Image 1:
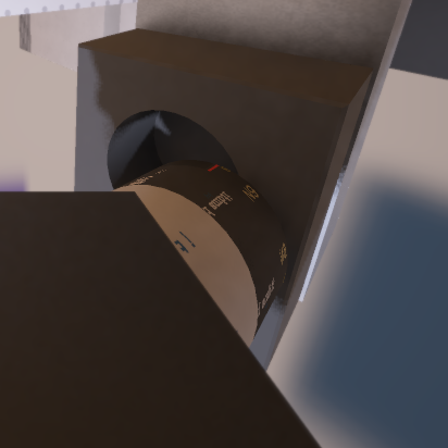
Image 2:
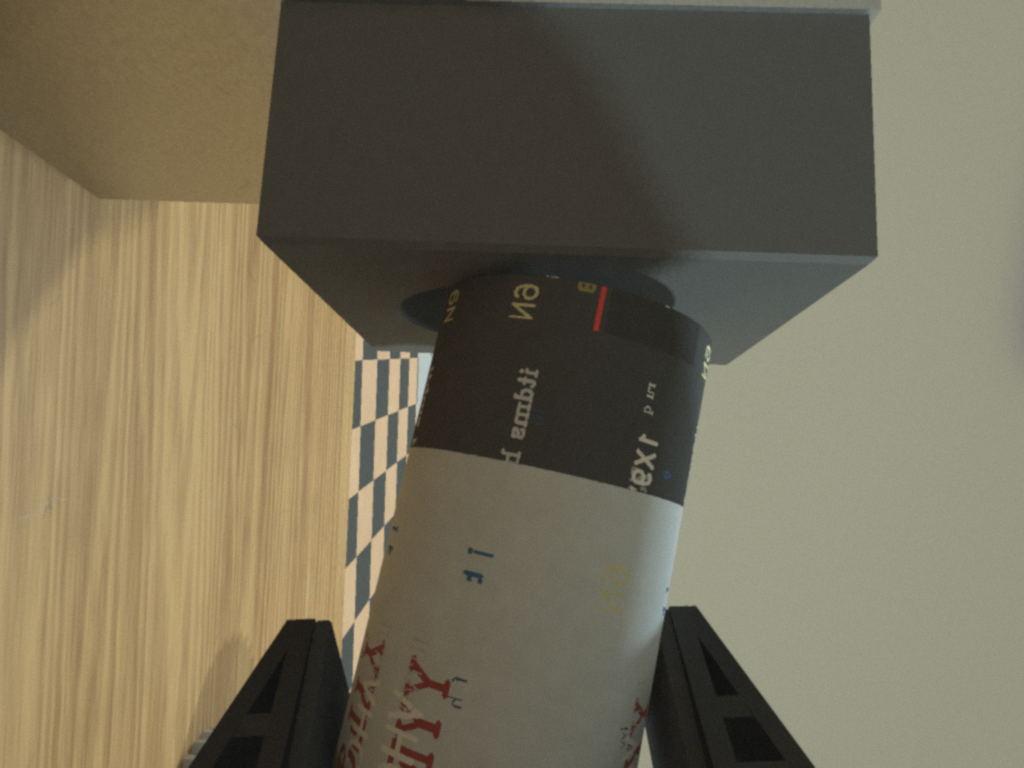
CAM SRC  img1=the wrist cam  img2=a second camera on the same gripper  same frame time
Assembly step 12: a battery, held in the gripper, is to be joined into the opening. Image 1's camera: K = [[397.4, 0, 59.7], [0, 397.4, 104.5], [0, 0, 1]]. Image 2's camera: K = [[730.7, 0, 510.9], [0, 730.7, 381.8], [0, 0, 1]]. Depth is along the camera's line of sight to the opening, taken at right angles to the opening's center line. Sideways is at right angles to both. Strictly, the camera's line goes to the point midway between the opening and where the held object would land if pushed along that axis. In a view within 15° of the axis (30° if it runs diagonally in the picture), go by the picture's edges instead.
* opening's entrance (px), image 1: [166, 180]
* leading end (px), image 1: [200, 235]
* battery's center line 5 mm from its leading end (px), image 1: [191, 244]
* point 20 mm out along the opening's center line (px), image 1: [114, 222]
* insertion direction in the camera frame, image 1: [0.68, -0.27, 0.68]
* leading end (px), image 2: [577, 321]
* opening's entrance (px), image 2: [519, 318]
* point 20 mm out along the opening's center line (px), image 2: [512, 462]
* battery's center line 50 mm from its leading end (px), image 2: [489, 740]
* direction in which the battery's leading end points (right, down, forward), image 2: [0.21, -0.96, 0.17]
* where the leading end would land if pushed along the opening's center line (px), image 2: [578, 300]
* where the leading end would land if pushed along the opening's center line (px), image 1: [206, 229]
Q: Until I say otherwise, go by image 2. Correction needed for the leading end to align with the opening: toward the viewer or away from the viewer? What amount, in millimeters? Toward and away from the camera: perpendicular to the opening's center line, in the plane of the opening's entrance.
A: away, 10 mm
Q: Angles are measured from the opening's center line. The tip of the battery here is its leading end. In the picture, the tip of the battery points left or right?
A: right
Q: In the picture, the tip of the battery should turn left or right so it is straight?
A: left
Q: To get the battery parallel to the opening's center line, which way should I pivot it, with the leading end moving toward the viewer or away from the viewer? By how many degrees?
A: toward, 1°
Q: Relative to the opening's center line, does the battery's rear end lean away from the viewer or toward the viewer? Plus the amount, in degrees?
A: toward, 1°
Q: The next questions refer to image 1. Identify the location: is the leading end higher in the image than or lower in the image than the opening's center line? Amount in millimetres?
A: lower, 13 mm
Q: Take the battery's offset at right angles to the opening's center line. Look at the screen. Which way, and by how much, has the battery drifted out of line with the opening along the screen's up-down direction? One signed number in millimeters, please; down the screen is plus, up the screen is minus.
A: +13 mm
